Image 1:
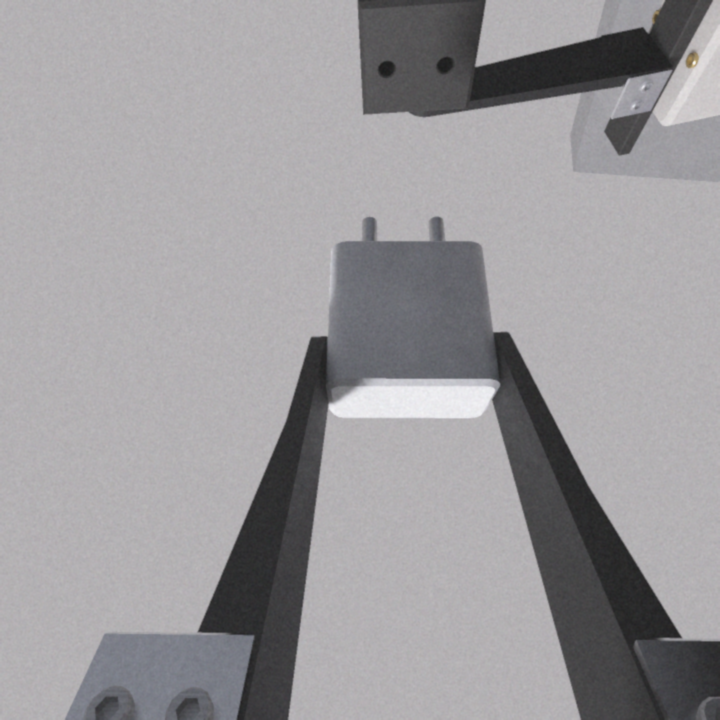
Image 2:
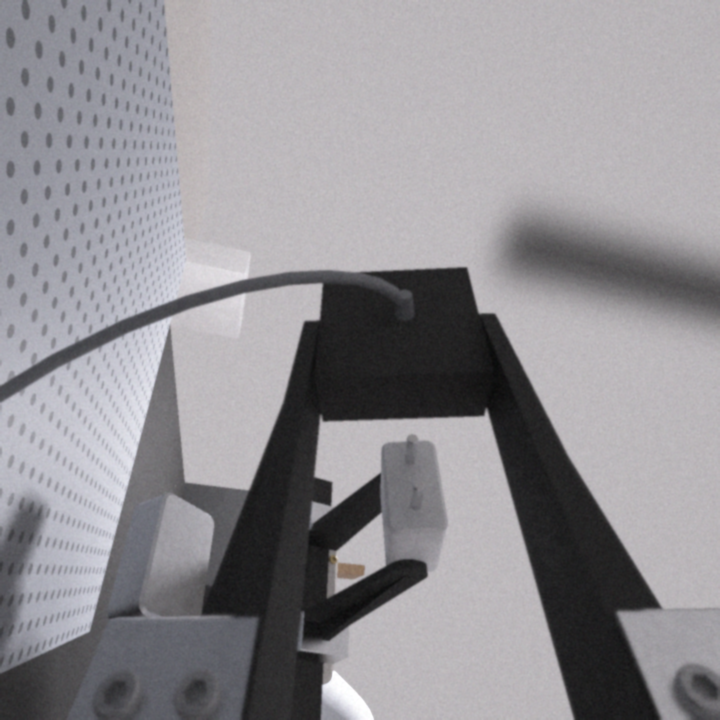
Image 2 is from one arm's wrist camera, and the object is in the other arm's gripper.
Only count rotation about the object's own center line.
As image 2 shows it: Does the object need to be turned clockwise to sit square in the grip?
Yes
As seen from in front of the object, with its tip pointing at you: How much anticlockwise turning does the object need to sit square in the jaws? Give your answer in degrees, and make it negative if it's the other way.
-3
